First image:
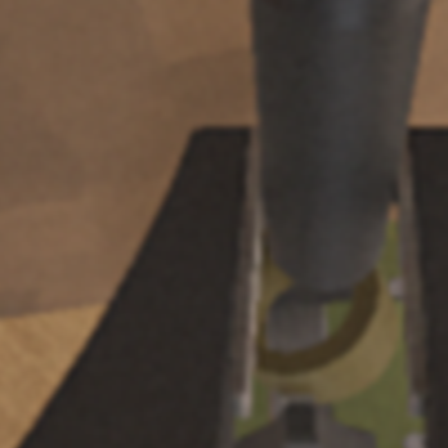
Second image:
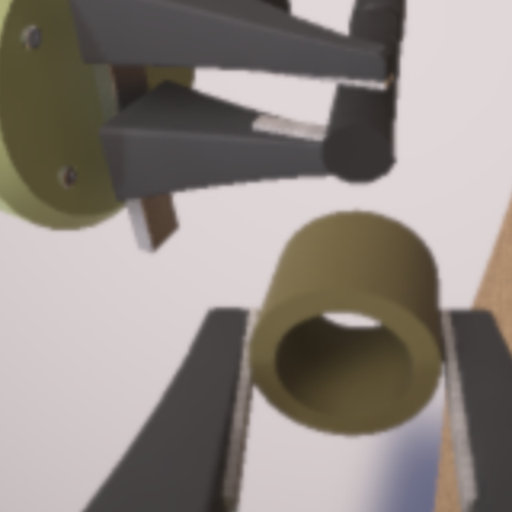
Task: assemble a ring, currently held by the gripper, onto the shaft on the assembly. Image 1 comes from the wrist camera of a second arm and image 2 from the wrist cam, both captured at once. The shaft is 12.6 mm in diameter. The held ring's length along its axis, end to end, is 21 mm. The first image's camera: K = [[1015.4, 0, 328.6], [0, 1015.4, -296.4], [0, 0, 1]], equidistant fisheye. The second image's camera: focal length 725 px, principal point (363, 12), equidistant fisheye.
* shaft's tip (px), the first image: (325, 236)
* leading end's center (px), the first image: (288, 290)
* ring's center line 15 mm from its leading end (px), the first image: (310, 318)
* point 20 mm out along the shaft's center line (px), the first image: (322, 290)
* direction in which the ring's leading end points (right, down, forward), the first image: [-0.18, -0.75, -0.63]
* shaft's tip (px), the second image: (356, 155)
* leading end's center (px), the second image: (357, 280)
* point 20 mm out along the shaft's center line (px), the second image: (345, 227)
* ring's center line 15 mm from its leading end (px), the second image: (348, 340)
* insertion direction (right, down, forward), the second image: [0.08, -0.38, 0.92]
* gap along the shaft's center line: 27.3 mm
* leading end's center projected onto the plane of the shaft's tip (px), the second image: (370, 175)
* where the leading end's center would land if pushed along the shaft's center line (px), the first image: (286, 217)

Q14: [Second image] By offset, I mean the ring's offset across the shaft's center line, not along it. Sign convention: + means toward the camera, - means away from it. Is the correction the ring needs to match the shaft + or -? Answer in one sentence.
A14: The correction is +.

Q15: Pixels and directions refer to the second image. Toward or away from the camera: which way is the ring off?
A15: Away from the camera

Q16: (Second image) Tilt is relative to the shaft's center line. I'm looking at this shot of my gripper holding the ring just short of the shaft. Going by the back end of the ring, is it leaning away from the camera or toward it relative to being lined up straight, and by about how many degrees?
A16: Toward the camera, 11.6°

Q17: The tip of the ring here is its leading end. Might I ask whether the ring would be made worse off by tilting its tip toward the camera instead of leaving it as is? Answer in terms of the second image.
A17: No

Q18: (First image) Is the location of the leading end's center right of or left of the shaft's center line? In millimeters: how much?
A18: 4.3 mm left

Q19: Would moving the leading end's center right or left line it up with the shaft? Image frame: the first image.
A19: right
